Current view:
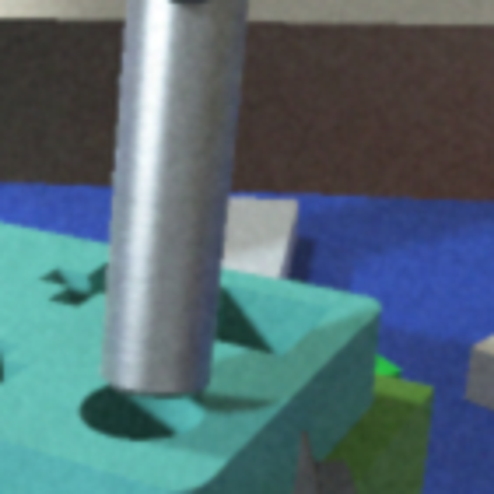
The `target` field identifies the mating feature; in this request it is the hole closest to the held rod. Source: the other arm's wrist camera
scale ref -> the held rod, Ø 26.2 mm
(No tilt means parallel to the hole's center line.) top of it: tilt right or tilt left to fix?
left

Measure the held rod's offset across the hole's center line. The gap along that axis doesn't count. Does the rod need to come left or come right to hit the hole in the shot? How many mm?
Left, 3 mm

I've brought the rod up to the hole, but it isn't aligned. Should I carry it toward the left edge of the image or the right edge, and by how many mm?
The left edge, 3 mm

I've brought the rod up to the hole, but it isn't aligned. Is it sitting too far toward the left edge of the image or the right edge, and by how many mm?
The right edge, 3 mm

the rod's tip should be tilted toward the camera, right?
no
